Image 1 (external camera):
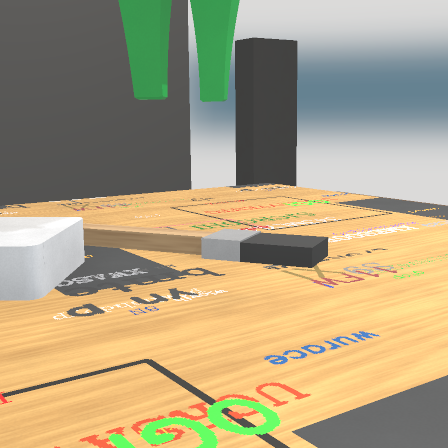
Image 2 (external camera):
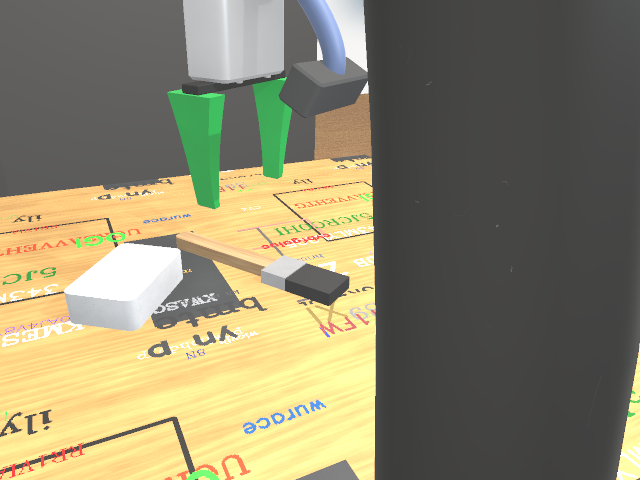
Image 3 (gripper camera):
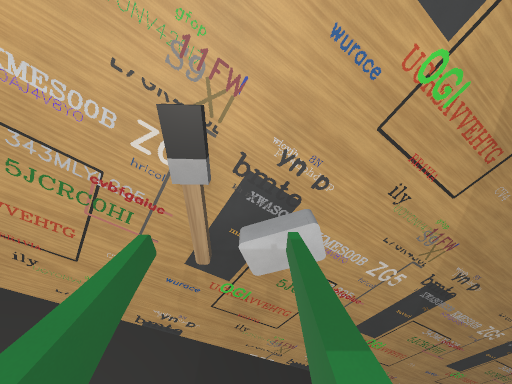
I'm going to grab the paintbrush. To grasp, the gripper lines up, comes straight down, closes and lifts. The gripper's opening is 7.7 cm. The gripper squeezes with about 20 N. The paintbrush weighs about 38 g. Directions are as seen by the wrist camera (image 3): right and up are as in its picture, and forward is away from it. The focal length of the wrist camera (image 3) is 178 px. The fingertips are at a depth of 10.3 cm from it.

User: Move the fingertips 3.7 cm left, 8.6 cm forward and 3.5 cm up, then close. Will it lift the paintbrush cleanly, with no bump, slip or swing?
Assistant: Yes.
